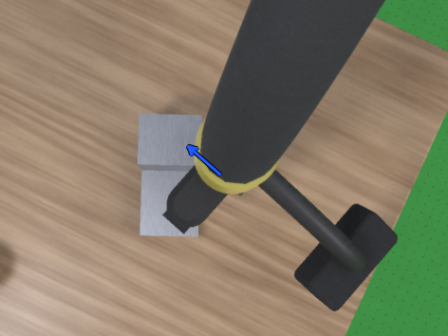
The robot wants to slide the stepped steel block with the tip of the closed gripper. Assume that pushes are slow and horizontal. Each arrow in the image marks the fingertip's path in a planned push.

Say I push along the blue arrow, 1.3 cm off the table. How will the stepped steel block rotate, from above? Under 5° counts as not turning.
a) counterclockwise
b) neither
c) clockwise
a
